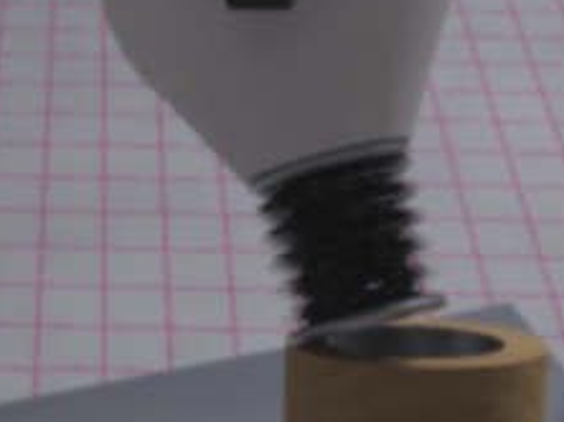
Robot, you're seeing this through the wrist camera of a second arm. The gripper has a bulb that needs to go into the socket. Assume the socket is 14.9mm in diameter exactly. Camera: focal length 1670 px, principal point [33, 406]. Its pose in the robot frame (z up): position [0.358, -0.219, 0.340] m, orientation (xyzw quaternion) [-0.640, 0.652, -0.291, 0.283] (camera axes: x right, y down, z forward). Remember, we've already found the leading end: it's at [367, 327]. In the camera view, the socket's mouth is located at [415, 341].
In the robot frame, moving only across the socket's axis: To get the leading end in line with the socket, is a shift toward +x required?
yes

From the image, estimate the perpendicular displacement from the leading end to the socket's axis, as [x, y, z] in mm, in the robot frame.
[4.5, -5.3, -2.5]

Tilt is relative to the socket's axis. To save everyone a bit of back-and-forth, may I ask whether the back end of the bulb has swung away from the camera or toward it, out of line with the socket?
Away

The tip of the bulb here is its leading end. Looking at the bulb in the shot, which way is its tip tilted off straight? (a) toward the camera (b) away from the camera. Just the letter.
a

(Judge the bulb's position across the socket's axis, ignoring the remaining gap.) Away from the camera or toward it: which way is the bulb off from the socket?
toward

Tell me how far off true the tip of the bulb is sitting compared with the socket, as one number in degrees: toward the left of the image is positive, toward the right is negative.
-16°

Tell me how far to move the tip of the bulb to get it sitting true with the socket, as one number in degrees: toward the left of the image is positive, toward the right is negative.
16°

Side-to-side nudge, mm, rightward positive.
3.9 mm

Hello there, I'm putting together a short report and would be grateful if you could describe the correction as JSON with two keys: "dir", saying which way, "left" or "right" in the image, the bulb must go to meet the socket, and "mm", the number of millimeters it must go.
{"dir": "right", "mm": 3.9}

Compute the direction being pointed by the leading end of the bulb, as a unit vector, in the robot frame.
[-0.67, -0.23, -0.71]
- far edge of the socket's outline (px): [415, 325]
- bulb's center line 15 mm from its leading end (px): [323, 149]
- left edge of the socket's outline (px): [327, 338]
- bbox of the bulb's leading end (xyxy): [287, 306, 449, 346]
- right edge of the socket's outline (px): [505, 344]
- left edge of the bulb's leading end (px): [287, 346]
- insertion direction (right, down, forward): [0.01, 0.97, 0.23]
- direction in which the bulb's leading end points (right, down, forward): [0.24, 0.97, -0.01]
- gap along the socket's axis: 2.2 mm
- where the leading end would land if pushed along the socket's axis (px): [366, 353]
